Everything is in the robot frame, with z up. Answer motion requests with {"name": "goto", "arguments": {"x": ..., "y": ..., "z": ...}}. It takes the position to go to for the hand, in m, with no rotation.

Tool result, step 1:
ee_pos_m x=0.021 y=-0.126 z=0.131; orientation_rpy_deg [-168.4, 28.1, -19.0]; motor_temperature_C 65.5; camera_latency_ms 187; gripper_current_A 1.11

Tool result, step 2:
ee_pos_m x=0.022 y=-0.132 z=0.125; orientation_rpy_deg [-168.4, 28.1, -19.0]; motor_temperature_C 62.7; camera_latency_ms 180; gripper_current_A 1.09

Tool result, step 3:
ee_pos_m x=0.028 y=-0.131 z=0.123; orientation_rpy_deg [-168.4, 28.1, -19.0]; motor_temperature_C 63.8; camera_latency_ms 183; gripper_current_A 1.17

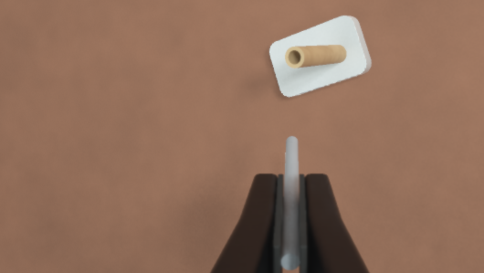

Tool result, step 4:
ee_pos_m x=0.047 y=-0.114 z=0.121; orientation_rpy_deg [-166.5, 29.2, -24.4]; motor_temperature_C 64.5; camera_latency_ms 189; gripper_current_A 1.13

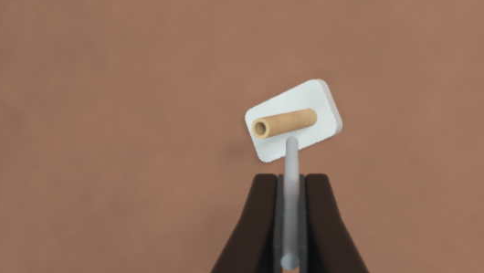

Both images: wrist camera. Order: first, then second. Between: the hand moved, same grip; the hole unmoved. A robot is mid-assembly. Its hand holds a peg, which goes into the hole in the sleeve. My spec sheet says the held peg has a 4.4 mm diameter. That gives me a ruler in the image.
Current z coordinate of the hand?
0.121
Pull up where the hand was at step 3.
x=0.028 y=-0.131 z=0.123
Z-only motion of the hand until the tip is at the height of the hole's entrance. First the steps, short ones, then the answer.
Now at x=0.047 y=-0.114 z=0.121
Move by x=0.000 y=0.000 z=-0.001
x: 0.047 + 0.000 = 0.047
y: -0.114 + 0.000 = -0.114
z: 0.121 - 0.001 = 0.120
=> {"name": "goto", "arguments": {"x": 0.047, "y": -0.114, "z": 0.120}}
